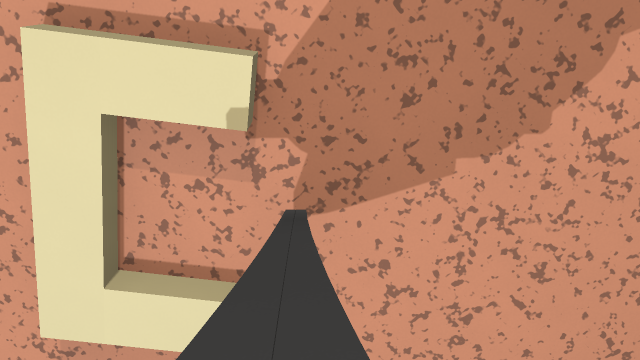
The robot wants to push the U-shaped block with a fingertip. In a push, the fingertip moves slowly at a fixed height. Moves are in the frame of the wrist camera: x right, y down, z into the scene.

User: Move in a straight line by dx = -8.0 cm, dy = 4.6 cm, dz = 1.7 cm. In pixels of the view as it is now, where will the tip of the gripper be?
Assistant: [76, 341]

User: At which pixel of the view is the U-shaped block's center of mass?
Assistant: [121, 200]

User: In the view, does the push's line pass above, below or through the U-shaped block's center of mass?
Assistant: Below it

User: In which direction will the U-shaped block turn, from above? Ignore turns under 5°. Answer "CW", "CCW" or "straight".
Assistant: CW

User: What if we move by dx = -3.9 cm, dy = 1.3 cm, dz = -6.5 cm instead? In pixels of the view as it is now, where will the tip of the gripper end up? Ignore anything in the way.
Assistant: [92, 304]
